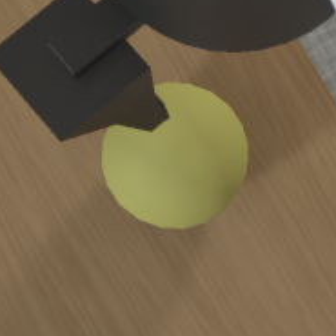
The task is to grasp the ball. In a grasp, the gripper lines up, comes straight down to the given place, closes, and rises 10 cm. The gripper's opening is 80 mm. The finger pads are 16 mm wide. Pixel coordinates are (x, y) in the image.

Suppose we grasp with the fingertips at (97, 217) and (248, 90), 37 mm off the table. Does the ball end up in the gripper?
Yes
